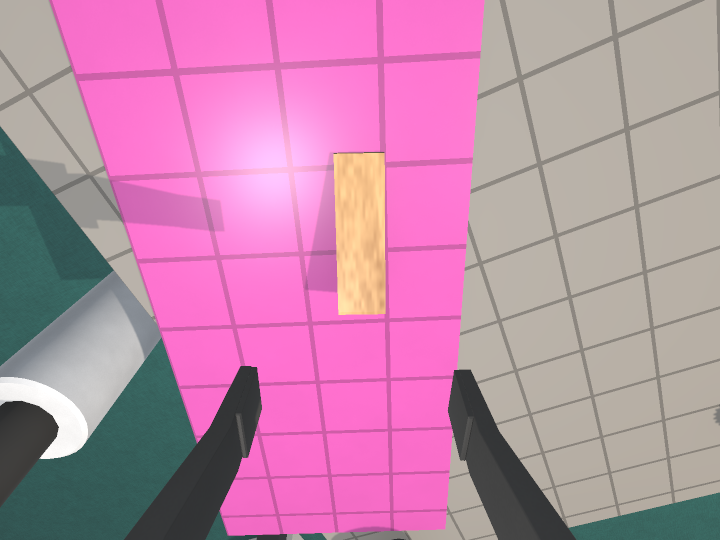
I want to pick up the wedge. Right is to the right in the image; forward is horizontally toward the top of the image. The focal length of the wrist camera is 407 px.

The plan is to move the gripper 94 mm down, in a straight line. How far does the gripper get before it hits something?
All the way

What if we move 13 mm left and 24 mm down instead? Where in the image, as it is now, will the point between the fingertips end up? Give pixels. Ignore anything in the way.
(325, 347)

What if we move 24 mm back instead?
(355, 435)

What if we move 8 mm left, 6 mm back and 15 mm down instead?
(337, 372)

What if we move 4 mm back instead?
(355, 396)
